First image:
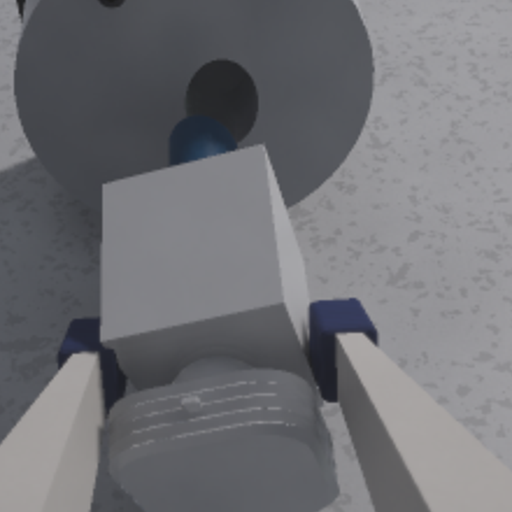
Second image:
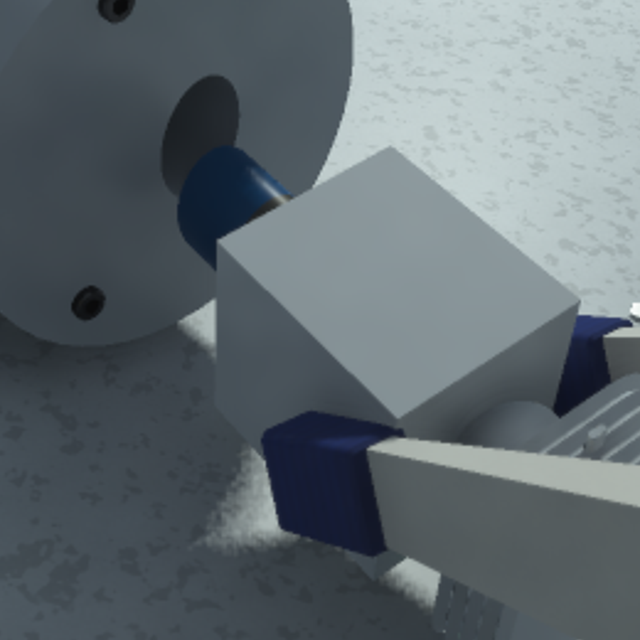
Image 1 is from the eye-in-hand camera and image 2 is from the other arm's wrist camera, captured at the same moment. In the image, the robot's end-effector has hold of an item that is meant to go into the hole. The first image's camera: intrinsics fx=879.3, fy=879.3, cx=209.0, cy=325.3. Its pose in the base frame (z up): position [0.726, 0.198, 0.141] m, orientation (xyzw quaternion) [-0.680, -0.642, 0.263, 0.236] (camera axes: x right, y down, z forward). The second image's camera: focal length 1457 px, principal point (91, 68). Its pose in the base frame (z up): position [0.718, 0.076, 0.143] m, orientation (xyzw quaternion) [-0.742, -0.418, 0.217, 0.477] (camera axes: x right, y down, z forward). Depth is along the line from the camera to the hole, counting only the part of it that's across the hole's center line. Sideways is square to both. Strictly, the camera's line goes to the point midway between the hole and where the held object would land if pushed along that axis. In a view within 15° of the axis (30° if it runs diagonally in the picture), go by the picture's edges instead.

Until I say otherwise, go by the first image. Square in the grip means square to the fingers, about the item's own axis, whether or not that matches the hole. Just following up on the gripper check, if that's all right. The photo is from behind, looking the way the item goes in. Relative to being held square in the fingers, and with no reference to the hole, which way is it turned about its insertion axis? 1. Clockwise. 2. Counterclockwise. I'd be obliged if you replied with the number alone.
2

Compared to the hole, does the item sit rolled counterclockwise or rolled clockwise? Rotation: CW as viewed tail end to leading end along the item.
counterclockwise

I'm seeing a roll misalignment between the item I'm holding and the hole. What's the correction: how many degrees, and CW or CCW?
14° CW

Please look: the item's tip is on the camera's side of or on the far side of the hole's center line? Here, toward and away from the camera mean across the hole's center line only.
far side

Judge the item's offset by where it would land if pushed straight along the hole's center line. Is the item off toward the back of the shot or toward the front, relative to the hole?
Toward the back

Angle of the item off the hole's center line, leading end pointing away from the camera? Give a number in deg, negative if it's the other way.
-8

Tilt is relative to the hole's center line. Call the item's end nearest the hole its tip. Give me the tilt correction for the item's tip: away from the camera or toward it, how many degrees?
Away from the camera, 8°
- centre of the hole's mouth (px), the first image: (221, 105)
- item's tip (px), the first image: (203, 149)
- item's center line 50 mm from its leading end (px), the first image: (220, 368)
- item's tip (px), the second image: (212, 195)
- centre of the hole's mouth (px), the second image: (200, 137)
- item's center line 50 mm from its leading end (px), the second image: (464, 436)
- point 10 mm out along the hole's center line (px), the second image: (244, 169)
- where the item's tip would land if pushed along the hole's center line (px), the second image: (175, 167)
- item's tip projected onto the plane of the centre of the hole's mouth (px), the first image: (201, 123)
